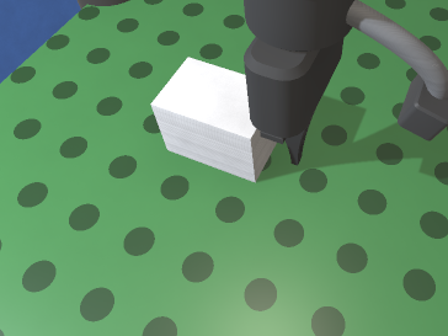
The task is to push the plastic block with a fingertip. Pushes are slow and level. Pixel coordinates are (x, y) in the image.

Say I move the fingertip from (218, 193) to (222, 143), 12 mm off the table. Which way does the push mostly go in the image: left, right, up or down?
up

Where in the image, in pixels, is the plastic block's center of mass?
(221, 119)

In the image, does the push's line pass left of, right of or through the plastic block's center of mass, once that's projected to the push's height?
Through it

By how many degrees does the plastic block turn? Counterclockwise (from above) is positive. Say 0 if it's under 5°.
0
